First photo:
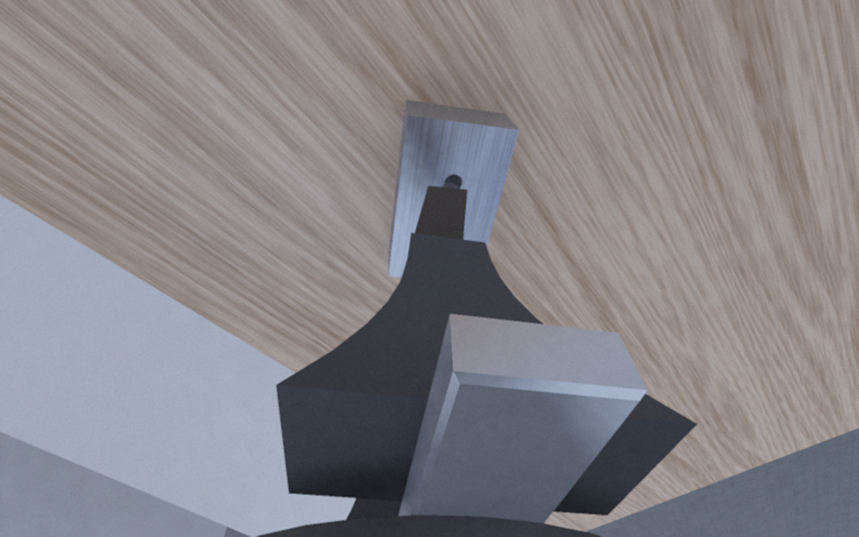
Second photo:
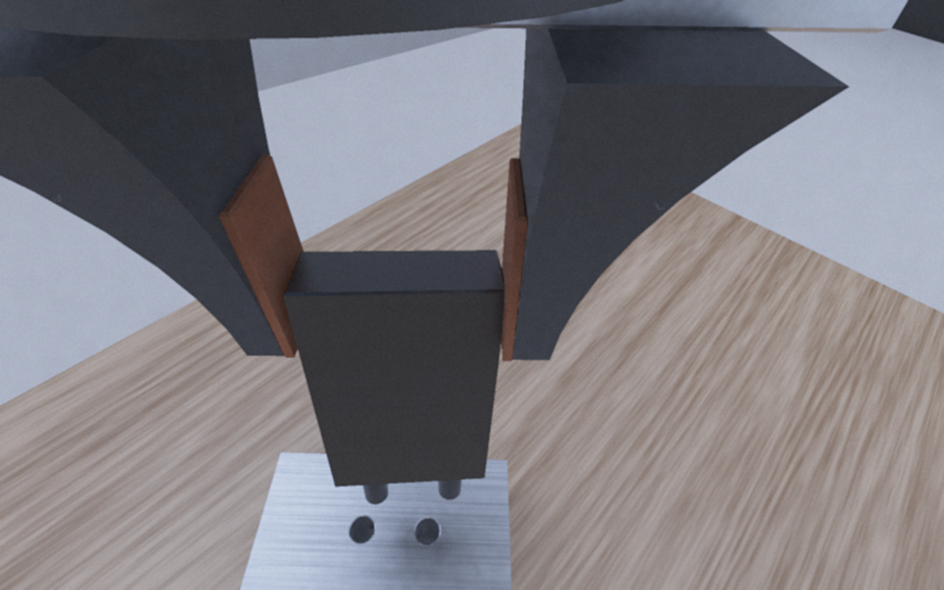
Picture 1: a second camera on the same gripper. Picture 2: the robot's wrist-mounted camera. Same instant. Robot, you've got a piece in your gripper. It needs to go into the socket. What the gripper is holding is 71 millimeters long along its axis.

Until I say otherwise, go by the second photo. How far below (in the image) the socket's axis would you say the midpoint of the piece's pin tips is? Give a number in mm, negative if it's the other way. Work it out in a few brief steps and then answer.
Tip at (413, 492), socket at (394, 529)
Gap along the axis ≈ 20.5 mm
Pushed straight in, it lands at (417, 514)
Its miss has a component of 16.1 px up in the image
Scale that way ≈ 3.74 px/mm
Offset = 16.1 / 3.74 = 4.3 mm
Answer: -4.3

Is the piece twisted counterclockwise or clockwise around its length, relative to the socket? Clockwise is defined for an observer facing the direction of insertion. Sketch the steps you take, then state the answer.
Across its tip, its midline runs from (365, 495) to (460, 489)
Matched to the socket, that would run from (366, 490) to (460, 493)
So it's rolled about 6° counterclockwise
Answer: Counterclockwise

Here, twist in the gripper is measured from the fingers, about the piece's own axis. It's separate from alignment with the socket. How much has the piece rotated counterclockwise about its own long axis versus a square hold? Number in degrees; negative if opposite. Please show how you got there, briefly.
Across its tip, its midline runs from (365, 495) to (460, 489)
Square in the fingers, that would run from (366, 490) to (460, 493)
So it's rolled about 6° counterclockwise
Answer: 6

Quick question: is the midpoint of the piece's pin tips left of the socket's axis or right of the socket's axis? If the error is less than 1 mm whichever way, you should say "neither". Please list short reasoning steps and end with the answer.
Tip at (413, 492), socket at (394, 529)
Gap along the axis ≈ 20.5 mm
Pushed straight in, it lands at (417, 514)
Its miss has a component of 21.2 px right
Scale that way ≈ 3.44 px/mm
Offset = 21.2 / 3.44 = 6.2 mm
Answer: Right

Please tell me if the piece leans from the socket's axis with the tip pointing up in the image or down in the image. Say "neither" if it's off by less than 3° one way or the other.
Down

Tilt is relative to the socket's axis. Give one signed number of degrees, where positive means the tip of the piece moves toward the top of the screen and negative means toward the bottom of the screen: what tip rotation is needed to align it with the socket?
11
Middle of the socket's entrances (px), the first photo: (449, 204)
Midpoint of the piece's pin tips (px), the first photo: (447, 214)
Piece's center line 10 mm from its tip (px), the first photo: (444, 227)
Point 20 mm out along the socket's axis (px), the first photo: (455, 229)
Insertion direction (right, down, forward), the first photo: [-0.08, -0.59, 0.81]
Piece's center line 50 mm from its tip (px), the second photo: (405, 358)
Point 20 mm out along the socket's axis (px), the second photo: (388, 510)
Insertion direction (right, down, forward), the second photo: [-0.04, 0.65, 0.76]
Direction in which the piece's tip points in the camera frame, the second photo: [-0.05, 0.78, 0.62]
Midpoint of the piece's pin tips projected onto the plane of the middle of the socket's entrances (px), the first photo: (441, 189)

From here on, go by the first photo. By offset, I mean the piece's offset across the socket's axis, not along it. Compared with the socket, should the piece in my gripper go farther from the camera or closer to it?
It should go farther from the camera.

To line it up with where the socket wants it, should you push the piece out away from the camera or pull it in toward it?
Push out
